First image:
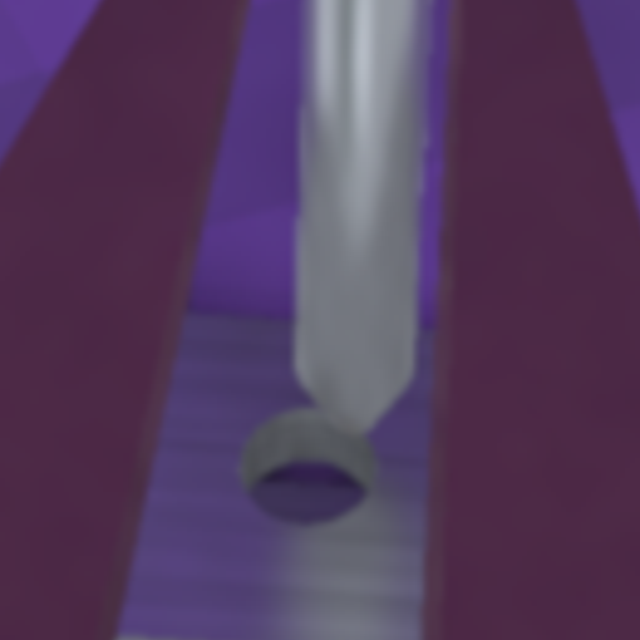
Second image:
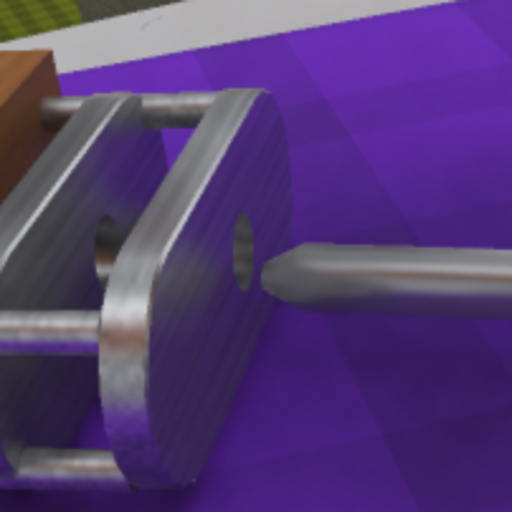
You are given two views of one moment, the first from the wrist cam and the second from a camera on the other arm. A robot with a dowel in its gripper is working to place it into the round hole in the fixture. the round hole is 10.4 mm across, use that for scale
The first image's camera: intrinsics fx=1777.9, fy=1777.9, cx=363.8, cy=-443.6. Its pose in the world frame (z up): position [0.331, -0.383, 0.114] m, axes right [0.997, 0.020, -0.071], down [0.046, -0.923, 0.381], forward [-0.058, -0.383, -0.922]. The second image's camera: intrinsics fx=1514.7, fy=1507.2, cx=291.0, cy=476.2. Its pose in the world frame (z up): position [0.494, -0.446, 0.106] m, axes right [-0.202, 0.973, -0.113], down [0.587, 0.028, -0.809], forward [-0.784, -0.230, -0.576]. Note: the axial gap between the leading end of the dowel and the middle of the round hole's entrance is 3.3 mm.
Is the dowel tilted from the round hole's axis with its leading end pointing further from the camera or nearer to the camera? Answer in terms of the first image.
Nearer
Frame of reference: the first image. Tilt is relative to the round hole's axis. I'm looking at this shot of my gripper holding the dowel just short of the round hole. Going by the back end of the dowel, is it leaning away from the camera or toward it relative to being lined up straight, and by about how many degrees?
Away from the camera, 2°
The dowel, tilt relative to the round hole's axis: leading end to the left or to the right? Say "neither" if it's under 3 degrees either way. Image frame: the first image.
neither
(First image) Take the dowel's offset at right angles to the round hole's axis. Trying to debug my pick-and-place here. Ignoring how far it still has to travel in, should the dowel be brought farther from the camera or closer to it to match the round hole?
Closer
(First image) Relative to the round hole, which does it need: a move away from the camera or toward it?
toward
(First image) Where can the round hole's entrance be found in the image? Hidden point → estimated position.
[308, 465]
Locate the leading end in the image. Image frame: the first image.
[352, 416]
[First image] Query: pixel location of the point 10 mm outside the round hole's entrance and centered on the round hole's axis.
[309, 367]
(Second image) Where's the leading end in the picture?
[264, 276]
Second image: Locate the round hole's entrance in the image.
[243, 252]
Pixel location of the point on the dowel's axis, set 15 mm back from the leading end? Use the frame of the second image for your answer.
[378, 280]
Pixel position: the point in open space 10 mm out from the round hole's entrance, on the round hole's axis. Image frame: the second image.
[318, 251]
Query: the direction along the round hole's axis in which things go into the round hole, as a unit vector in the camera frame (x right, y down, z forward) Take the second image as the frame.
[-0.97, -0.03, 0.23]
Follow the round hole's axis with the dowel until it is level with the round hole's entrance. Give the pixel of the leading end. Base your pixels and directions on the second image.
[240, 276]
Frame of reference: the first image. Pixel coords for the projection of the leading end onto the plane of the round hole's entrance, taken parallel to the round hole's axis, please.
[351, 447]
